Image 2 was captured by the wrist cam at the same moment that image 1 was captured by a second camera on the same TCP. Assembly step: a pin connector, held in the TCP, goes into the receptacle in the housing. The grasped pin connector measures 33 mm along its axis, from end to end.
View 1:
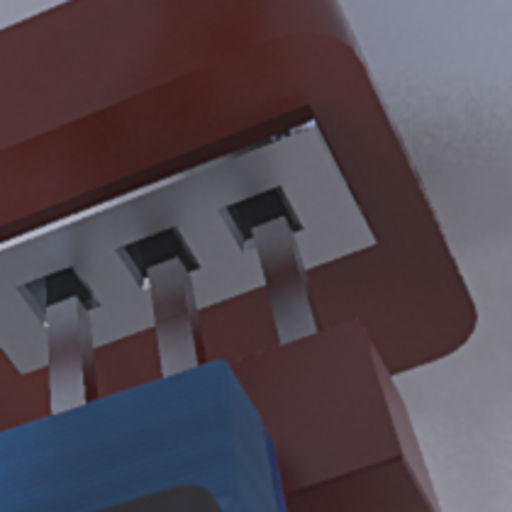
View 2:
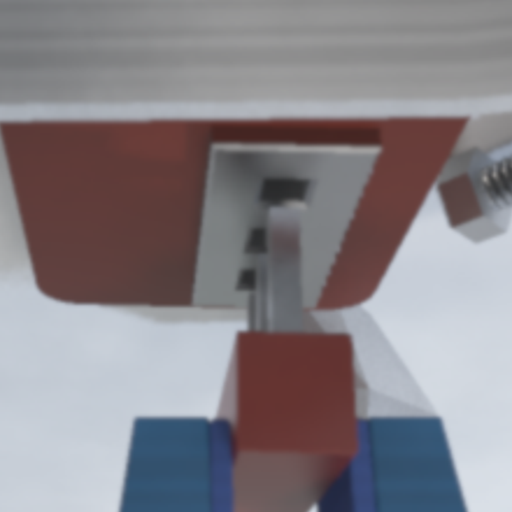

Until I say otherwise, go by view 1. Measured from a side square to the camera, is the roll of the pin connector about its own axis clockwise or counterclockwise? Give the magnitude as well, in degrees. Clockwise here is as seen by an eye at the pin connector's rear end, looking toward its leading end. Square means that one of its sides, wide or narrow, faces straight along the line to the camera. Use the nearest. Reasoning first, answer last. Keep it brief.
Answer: Across its leading end, its midline runs from [53, 317] to [289, 227]
Square to the camera, that would run from [41, 293] to [297, 253]
So it's rolled about 17° counterclockwise
Final answer: 17 degrees counterclockwise
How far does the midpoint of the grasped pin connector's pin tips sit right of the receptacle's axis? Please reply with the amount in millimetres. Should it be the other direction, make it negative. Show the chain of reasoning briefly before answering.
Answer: Leading end at [169, 273], receptacle at [158, 258]
Gap along the axis ≈ 2.4 mm
Pushed straight in, it lands at [166, 256]
Its miss has a component of 8.2 px right
Scale that way ≈ 9.24 px/mm
Offset = 8.2 / 9.24 = 0.9 mm
Final answer: +0.9
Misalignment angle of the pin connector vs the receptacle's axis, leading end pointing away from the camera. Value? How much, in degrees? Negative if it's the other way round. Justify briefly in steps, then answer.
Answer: If it were straight, the pin connector would be seen about 47° from end-on
It's seen about 48° from end-on
Its rear end leans 48 - 47 = 1° away from the camera, so its leading end points toward the camera
Final answer: -1
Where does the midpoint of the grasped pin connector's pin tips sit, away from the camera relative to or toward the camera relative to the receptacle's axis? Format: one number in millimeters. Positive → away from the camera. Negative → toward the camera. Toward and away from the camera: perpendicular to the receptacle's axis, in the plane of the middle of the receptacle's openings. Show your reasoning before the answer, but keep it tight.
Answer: View 1: leading end at [169, 273], receptacle at [158, 258]
View 2: leading end at [270, 259], receptacle at [271, 241]
Let g be the gap along the axis, d the offset away from view 1's camera, and s the offset to the right in view 1
s ≈ 0.9 mm
In view 1 it looks 1.7 mm out along the axis: 0.73 g + 0.68 d = 1.7
In view 2 it looks 2.5 mm out along the axis: 0.88 g - 0.21 d + 0.43 s = 2.5
Solving: g = 2.4 mm, d = -0.1 mm
Final answer: -0.1
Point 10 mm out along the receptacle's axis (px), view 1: [170, 333]
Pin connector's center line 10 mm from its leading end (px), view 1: [182, 350]
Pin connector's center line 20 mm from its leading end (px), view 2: [272, 397]
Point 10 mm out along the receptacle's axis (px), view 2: [273, 307]
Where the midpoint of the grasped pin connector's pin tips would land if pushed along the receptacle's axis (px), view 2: [270, 244]
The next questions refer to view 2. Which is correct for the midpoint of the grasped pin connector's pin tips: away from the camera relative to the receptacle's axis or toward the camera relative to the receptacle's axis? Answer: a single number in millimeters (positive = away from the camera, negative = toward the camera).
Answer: +0.9
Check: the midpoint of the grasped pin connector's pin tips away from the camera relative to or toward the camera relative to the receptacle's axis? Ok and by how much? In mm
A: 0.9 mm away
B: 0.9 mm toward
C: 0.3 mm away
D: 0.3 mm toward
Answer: A
